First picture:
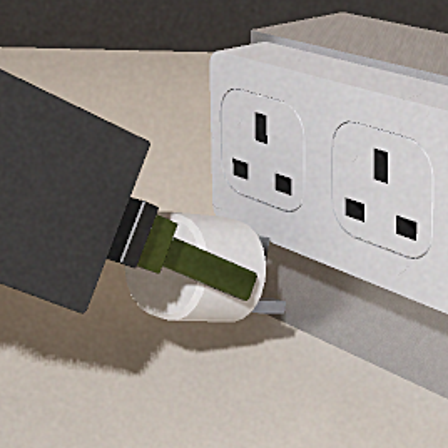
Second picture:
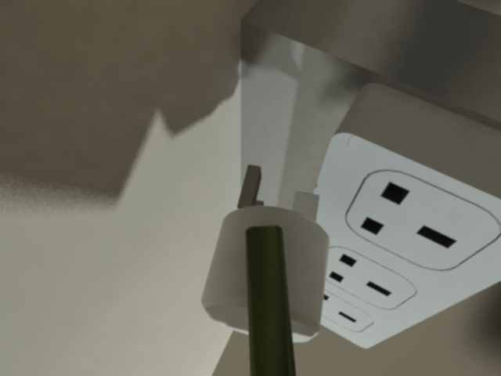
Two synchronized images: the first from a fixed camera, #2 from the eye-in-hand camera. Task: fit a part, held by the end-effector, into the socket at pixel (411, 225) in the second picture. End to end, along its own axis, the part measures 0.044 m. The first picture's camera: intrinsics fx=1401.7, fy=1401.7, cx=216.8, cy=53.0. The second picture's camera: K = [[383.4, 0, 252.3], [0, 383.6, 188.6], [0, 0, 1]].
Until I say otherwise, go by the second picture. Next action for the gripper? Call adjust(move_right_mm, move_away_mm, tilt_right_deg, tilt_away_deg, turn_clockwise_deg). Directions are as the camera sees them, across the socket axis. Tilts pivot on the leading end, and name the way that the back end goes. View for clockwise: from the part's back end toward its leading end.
adjust(39.8, -6.2, -18, 0, 5)
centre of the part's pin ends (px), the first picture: (261,270)
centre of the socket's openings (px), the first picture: (261,149)
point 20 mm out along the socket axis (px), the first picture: (214,161)
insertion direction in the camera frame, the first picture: [0.78, -0.16, 0.61]
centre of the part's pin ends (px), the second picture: (284,192)
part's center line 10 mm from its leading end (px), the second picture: (279,218)
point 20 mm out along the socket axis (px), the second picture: (389,281)
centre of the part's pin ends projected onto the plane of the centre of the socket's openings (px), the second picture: (292,179)
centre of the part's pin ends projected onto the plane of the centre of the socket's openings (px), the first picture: (274,266)
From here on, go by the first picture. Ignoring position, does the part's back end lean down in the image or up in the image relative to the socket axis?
up
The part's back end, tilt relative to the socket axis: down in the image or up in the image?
up
